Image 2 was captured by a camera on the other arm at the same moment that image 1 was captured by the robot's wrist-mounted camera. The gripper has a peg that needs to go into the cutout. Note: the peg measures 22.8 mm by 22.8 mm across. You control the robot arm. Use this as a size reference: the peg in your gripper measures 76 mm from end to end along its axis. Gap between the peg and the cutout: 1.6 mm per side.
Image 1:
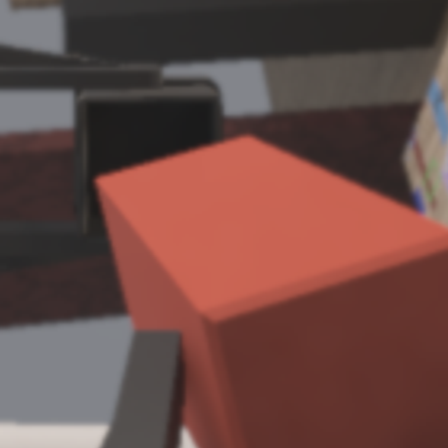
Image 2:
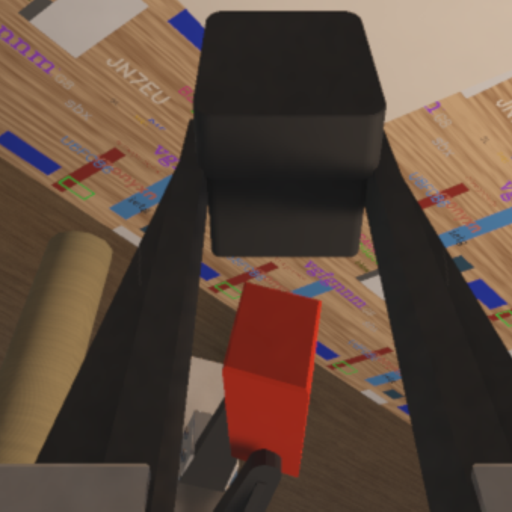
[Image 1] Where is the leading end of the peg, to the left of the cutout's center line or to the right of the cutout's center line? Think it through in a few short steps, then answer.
Tip at [190, 232], cutout at [150, 168]
Gap along the axis ≈ 58.6 mm
Pushed straight in, it lands at [175, 173]
Its miss has a component of 25.1 px right
Scale that way ≈ 5.15 px/mm
Offset = 25.1 / 5.15 = 4.9 mm
So: right
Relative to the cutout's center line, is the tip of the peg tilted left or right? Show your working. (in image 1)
Tip at [190, 232]
50 mm back along its center line: [282, 322]
If it were straight, that would be at [215, 327]
The difference has a component of 67.0 px right
At about 9.64 px/mm, that's 67.0 / 9.64 = 7.0 mm
Its back end leans asin(7.0 / 50) = 8° that way, so its tip points left
So: left
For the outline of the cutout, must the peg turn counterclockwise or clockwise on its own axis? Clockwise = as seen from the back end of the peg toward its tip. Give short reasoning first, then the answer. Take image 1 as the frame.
Across its tip, its midline runs from [120, 253] to [258, 212]
Matched to the cutout, that would run from [118, 236] to [260, 228]
So it's rolled about 14° counterclockwise
So: clockwise
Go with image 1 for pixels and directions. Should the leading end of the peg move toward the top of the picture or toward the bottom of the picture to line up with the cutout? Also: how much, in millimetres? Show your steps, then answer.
Tip at [190, 232], cutout at [150, 168]
Gap along the axis ≈ 58.6 mm
Pushed straight in, it lands at [175, 173]
Its miss has a component of 5.4 px toward the bottom of the picture
Scale that way ≈ 5.14 px/mm
Offset = 5.4 / 5.14 = 1.1 mm
So: up, 1.1 mm
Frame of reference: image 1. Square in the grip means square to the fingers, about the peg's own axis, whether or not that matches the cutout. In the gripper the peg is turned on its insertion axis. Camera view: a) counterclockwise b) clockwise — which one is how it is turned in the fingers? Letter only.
a
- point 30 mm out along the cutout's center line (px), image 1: [153, 193]
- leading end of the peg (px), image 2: [274, 332]
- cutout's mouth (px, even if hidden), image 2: [282, 196]
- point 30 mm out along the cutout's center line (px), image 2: [280, 284]
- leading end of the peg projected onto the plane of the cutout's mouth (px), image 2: [277, 178]
